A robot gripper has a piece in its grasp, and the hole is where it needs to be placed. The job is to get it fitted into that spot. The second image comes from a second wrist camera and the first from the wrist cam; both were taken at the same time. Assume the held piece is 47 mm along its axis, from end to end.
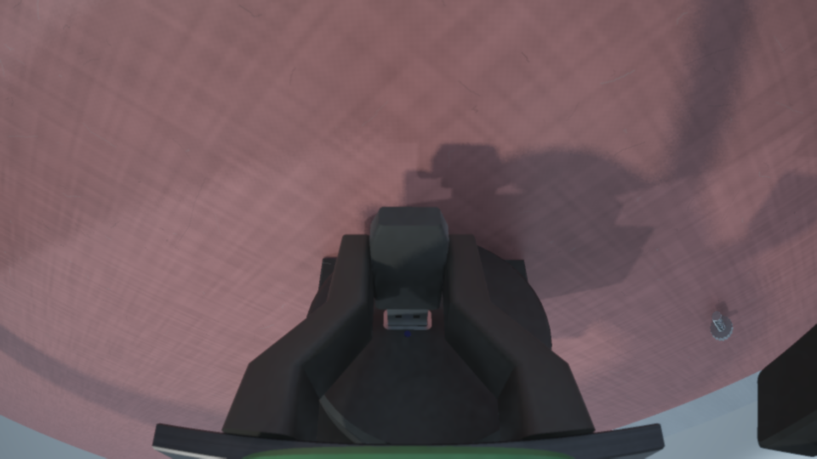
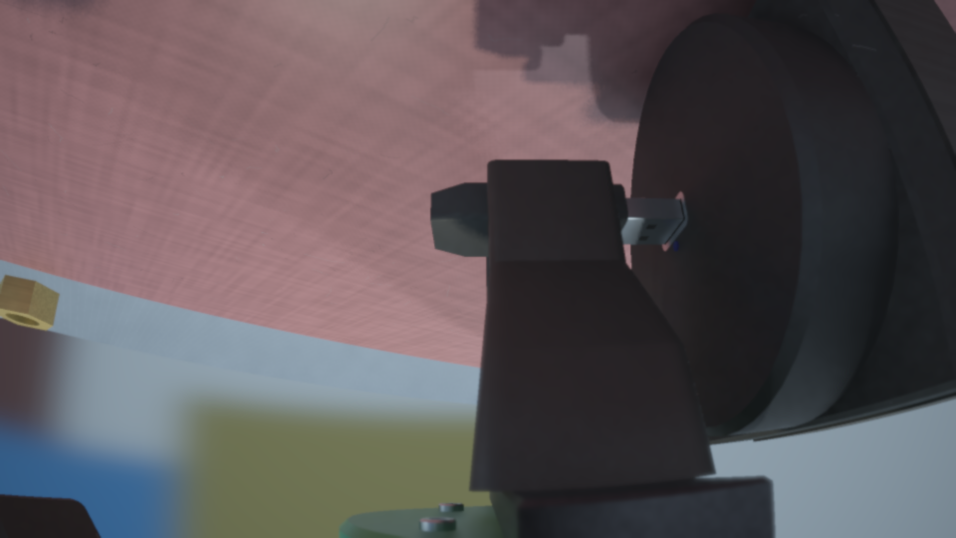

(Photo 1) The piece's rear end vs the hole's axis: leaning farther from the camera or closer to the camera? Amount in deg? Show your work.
Tip at x=407, y=319
30 mm back along its center line: x=408, y=261
If it were straight, that would be at x=408, y=261
The difference has a component of 0.1 px closer to the camera
At about 3.18 px/mm, that's 0.1 / 3.18 = 0.0 mm
Its rear end leans asin(0.0 / 30) = 0° that way
Final answer: 0°
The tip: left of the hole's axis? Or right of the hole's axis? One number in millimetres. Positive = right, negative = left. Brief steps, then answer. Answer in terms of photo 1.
Tip at x=407, y=319, hole at x=407, y=319
Gap along the axis ≈ 0.2 mm
Pushed straight in, it lands at x=407, y=319
Its miss has a component of 0.2 px left
Scale that way ≈ 3.25 px/mm
Offset = 0.2 / 3.25 = 0.1 mm
Final answer: -0.1
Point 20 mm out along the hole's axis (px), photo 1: x=408, y=283
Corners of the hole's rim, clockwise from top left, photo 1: x=387, y=312, x=427, y=312, x=427, y=326, x=387, y=326
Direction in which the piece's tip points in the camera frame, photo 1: [-0.01, 0.65, 0.76]
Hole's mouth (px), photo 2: x=672, y=222
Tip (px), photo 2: x=672, y=222
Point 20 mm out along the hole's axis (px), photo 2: x=576, y=221
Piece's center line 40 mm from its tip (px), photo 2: x=471, y=221
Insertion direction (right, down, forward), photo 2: [1.00, -0.01, 0.01]
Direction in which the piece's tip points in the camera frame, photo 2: [1.00, -0.01, 0.01]
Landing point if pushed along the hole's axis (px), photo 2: x=672, y=222
